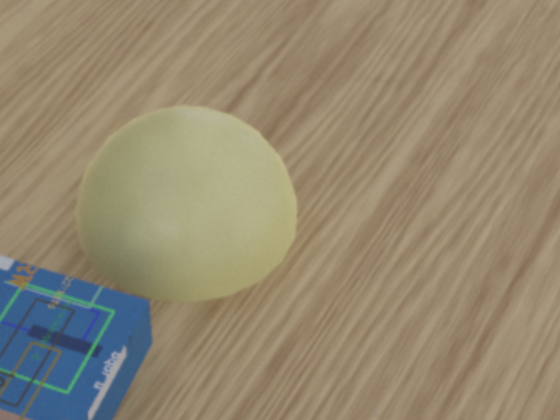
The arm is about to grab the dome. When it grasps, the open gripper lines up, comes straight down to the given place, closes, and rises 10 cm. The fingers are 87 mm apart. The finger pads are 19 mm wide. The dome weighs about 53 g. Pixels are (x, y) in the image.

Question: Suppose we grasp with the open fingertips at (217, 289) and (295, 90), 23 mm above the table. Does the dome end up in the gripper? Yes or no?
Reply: No
